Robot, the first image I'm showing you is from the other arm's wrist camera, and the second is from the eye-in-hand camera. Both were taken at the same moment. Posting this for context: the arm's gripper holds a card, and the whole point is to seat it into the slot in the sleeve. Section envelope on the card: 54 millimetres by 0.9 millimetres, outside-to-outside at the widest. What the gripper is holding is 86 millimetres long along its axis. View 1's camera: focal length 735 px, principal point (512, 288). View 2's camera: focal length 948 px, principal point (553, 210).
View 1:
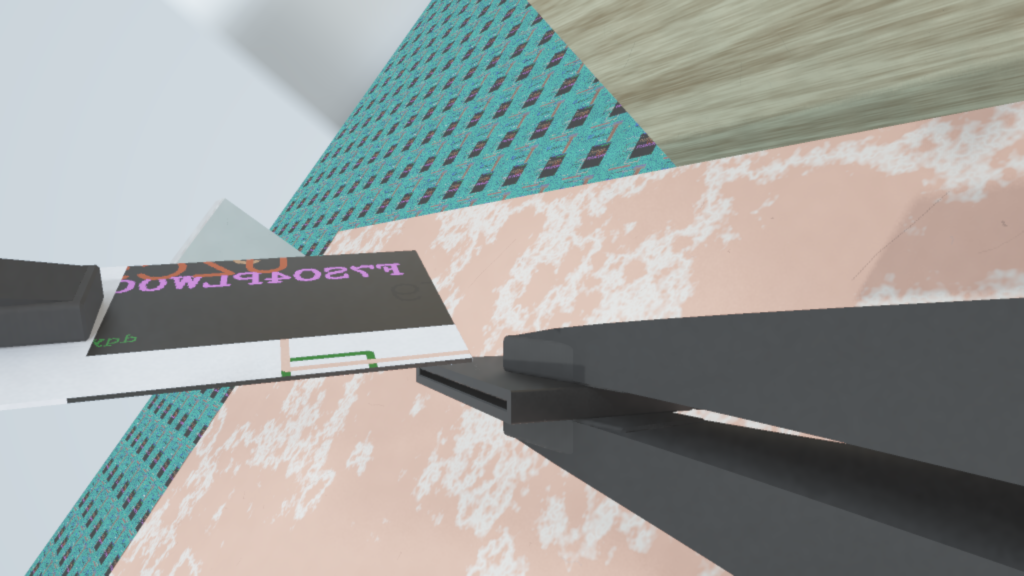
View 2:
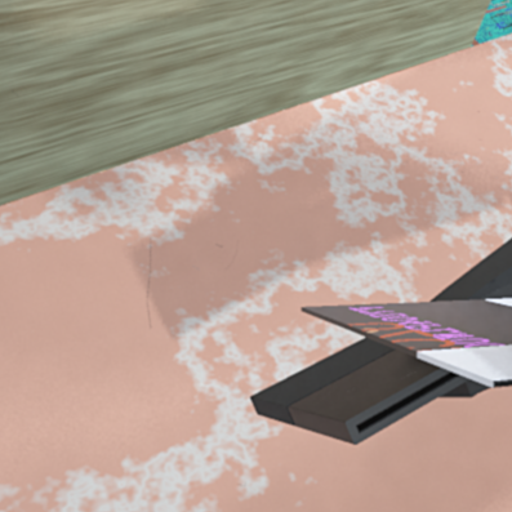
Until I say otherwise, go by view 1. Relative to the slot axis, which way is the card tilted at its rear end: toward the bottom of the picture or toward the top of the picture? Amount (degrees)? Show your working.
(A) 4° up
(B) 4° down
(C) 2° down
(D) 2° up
Leading end at (440, 297)
50 mm back along its center line: (171, 317)
If it were straight, that would be at (167, 298)
The difference has a component of 17.4 px toward the bottom of the picture
At about 5.56 px/mm, that's 17.4 / 5.56 = 3.1 mm
Its rear end leans asin(3.1 / 50) = 4° that way, so its leading end points toward the top of the picture
Answer: B

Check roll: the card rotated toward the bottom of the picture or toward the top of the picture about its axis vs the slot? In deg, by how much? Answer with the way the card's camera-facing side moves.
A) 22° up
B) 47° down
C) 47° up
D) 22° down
D

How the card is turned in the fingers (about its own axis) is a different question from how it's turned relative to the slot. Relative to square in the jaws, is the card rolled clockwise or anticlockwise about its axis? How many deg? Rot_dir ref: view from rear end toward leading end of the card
0°

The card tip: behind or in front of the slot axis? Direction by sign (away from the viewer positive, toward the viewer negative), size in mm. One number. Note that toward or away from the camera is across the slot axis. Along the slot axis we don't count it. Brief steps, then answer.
View 1: leading end at (440, 297), slot at (454, 385)
View 2: leading end at (425, 303), slot at (464, 368)
Let g be the gap along the axis, d the offset away from view 1's camera, and s the offset downward in view 1
s ≈ -17.8 mm
In view 1 it looks 2.2 mm out along the axis: 0.95 g + 0.31 d + 0.02 s = 2.2
In view 2 it looks -10.1 mm out along the axis: 0.49 g - 0.7 d + 0.52 s = -10.1
Solving: g = 1.9 mm, d = 2.5 mm
Answer: +2.5

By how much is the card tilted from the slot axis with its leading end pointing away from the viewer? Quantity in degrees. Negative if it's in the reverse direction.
-6

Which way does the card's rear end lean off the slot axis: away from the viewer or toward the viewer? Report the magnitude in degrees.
away, 6°
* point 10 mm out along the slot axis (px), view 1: (405, 388)
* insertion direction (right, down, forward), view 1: [0.92, 0.00, 0.38]
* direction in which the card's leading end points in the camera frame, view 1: [0.95, -0.07, 0.29]
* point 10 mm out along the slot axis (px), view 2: (486, 371)
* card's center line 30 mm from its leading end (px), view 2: (487, 320)
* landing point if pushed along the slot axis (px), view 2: (421, 303)
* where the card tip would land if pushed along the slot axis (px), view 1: (449, 297)
